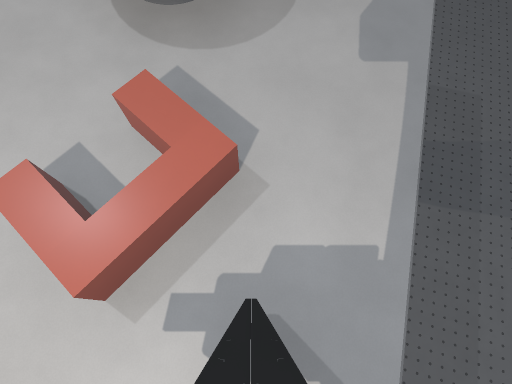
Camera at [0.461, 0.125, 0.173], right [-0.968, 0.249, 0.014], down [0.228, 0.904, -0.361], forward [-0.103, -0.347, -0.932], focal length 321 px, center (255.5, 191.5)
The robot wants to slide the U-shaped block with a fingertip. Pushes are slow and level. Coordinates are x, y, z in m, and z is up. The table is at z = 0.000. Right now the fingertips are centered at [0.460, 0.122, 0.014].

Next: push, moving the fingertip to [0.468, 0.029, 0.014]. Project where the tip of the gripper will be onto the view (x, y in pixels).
[196, 143]

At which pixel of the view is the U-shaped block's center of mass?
[133, 187]

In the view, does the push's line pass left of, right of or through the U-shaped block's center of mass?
Right of it

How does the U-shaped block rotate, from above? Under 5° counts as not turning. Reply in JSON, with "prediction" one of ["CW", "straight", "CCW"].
{"prediction": "CCW"}
